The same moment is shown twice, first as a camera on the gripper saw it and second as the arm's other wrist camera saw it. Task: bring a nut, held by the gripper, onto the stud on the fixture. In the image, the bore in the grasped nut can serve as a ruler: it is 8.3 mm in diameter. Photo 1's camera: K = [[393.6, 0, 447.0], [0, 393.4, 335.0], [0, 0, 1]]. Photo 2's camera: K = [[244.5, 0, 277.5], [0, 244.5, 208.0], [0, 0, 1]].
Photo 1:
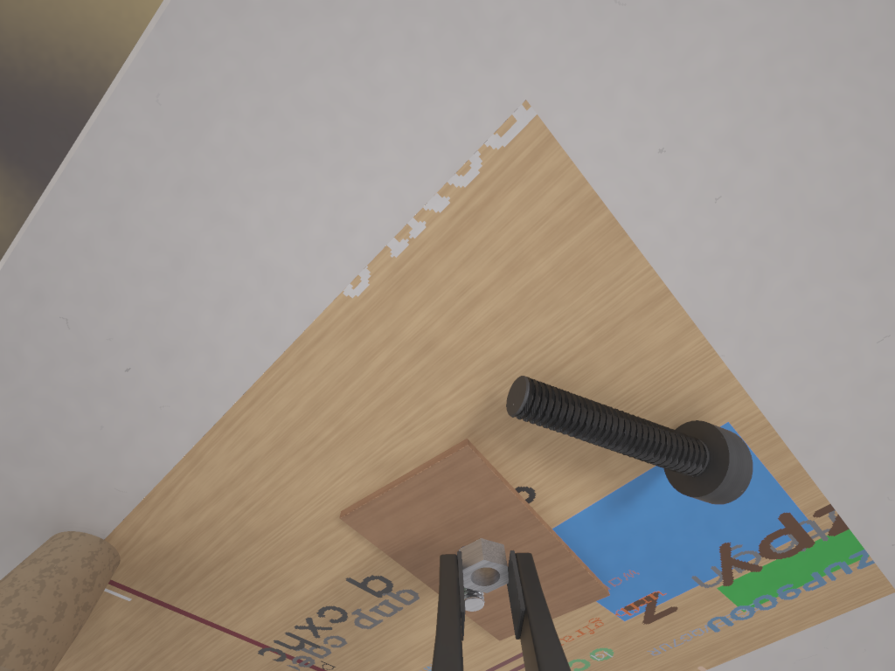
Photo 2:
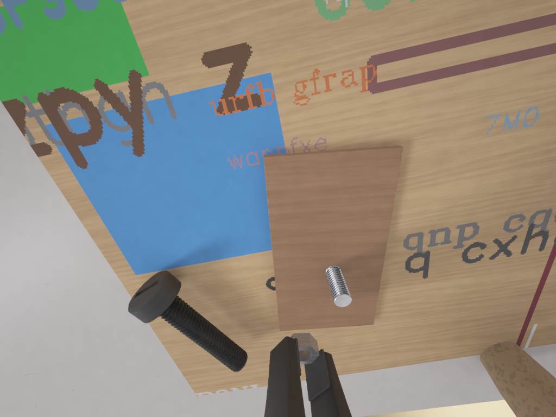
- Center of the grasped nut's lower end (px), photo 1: (482, 554)
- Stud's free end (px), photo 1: (472, 605)
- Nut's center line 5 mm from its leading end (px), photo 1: (484, 570)
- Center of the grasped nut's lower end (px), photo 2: (301, 341)
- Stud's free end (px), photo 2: (343, 301)
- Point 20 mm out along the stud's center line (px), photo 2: (357, 344)
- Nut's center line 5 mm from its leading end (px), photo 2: (302, 351)
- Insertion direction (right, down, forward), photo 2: [-0.03, -0.45, 0.89]
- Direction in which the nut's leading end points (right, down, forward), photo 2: [-0.02, -0.47, 0.88]
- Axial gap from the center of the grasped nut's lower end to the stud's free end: 1.9 mm
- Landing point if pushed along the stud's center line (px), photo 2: (300, 337)
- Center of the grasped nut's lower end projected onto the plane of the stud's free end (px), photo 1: (482, 548)

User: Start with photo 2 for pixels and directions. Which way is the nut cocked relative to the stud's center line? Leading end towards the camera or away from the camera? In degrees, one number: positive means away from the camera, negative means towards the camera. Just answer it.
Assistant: -1

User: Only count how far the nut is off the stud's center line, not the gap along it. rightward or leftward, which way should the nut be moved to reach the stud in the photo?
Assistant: rightward

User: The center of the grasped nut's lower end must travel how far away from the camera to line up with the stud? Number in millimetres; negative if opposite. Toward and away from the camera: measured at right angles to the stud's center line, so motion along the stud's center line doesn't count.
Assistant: -19.2

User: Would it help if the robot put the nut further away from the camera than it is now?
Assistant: No

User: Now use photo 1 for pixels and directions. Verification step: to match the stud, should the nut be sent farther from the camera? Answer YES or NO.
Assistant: YES

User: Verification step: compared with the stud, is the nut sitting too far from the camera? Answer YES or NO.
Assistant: NO
